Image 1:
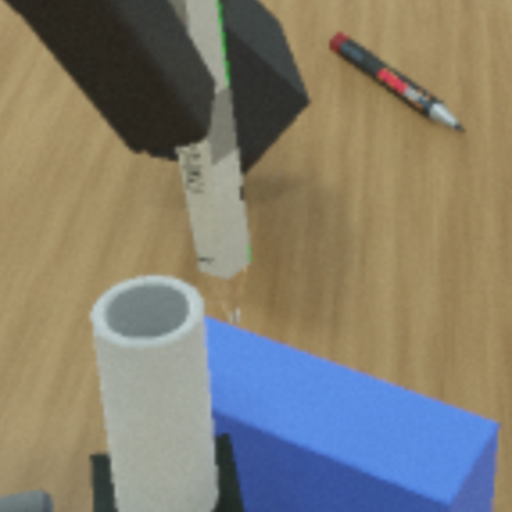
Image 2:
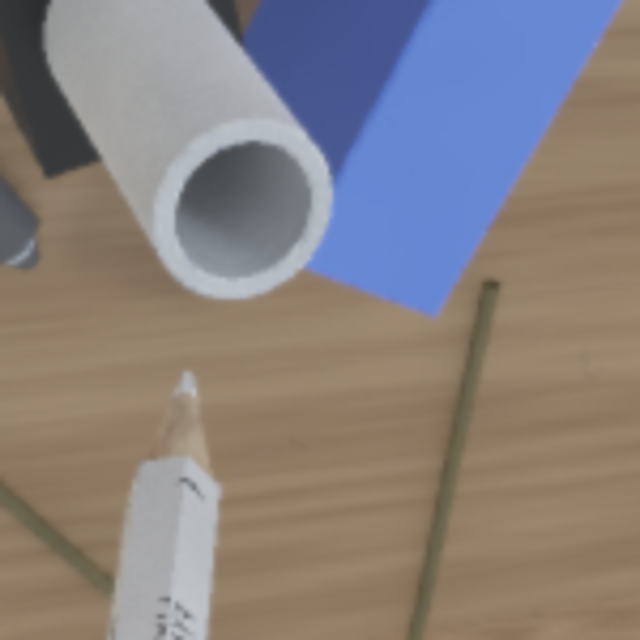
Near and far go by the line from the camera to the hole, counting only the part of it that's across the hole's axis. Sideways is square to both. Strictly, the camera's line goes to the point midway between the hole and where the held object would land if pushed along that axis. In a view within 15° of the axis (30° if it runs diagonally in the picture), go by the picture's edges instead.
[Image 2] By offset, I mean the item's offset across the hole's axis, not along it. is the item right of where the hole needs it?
no
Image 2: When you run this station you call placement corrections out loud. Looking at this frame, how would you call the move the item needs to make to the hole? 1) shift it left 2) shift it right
2
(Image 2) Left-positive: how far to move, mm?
-12 mm
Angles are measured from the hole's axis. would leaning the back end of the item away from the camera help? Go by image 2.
yes
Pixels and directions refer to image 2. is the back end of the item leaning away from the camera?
no
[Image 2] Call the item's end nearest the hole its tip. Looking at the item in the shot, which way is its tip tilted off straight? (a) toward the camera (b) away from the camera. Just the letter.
b
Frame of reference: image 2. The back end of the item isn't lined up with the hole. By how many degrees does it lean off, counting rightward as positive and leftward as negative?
-18°
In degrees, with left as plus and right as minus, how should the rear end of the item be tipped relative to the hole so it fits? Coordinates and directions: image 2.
-18°
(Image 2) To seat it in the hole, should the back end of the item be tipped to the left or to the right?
right
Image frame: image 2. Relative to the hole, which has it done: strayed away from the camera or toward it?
away
